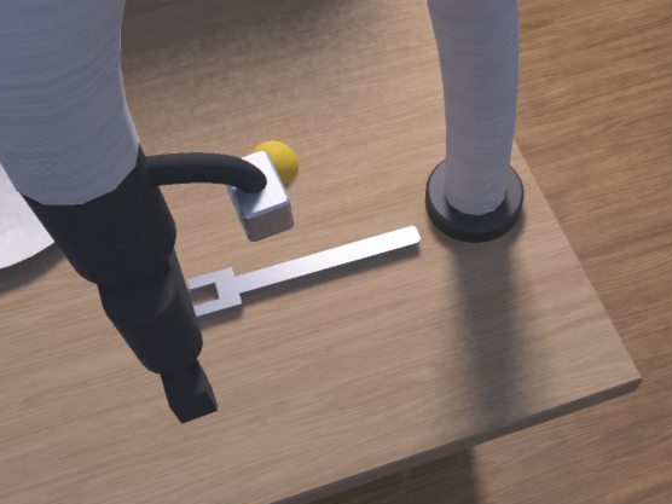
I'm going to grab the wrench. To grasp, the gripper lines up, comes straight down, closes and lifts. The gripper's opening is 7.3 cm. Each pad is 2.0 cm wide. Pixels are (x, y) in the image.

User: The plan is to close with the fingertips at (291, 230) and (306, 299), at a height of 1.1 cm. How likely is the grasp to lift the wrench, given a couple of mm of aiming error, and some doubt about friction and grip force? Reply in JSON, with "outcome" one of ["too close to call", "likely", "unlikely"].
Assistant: {"outcome": "too close to call"}
